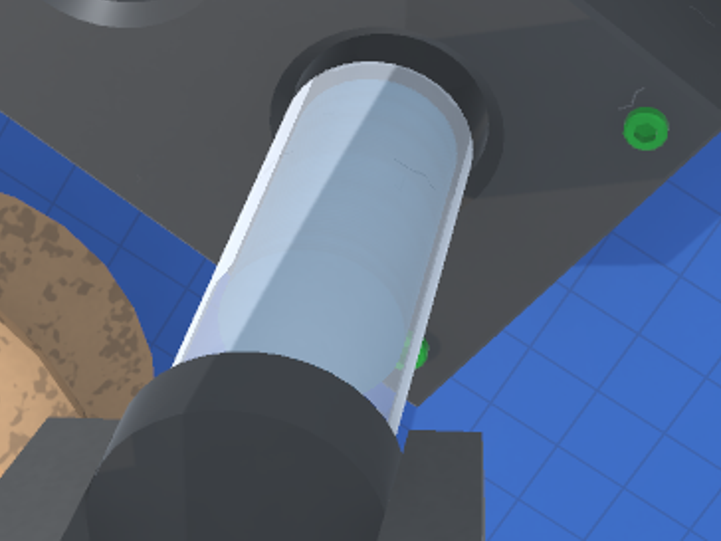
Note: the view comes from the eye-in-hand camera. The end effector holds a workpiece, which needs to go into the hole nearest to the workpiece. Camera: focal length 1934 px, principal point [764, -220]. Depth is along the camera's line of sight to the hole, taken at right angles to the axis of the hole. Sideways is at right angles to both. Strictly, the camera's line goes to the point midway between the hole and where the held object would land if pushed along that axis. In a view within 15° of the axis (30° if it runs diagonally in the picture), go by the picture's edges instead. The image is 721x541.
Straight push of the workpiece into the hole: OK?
Yes. It's lined up and straight, so slide it straight in.

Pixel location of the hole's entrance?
[387, 129]

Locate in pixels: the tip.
[380, 137]

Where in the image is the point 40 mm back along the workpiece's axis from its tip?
[265, 455]

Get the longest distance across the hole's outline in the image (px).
200 px

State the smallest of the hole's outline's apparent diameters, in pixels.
165 px

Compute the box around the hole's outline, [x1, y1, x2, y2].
[287, 43, 485, 211]

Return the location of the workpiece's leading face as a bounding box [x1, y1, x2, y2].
[295, 64, 464, 208]

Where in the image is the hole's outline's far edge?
[359, 206]

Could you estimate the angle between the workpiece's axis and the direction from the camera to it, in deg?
35.2 degrees

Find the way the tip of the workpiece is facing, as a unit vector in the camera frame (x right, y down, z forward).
[0.02, -0.39, 0.92]

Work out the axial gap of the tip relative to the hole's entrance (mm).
1.4 mm

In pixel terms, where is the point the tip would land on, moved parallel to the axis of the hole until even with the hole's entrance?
[383, 128]

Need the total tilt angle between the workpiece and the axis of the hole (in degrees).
0.3 degrees
